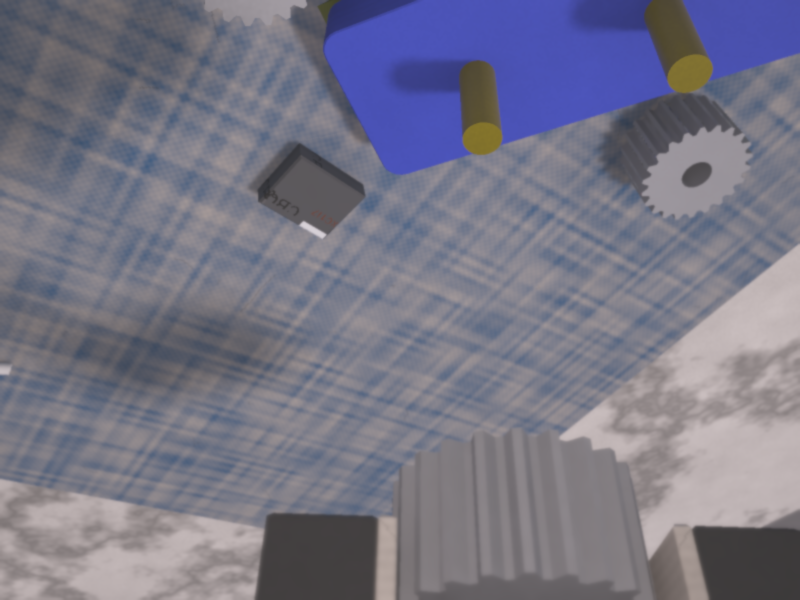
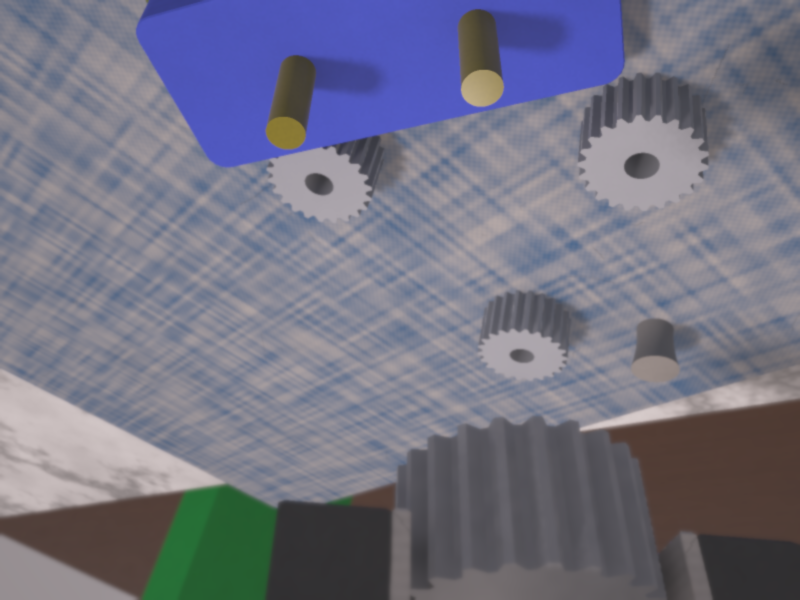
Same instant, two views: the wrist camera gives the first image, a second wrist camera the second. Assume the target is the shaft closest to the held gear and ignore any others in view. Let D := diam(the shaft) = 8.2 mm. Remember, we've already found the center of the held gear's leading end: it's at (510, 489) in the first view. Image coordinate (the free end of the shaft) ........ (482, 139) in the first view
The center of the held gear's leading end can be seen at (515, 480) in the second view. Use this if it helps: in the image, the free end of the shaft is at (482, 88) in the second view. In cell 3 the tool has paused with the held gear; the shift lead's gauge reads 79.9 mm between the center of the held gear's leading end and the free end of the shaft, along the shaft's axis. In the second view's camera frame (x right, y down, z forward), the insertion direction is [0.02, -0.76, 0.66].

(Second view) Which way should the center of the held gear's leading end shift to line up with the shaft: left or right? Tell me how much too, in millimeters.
right, 0.4 mm
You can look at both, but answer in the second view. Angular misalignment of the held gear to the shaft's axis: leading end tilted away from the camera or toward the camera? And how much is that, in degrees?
0°
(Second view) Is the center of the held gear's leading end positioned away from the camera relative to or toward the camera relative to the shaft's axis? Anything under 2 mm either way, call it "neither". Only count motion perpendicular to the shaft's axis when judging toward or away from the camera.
away
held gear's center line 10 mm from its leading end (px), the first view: (517, 566)
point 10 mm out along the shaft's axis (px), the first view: (485, 170)
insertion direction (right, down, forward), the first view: [0.02, -0.76, 0.66]
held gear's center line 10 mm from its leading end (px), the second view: (522, 558)
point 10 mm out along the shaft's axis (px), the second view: (485, 119)
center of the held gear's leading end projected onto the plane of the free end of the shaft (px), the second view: (482, 109)
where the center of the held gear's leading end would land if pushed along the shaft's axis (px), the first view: (479, 120)
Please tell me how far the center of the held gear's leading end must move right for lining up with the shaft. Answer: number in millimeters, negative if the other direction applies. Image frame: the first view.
0.2
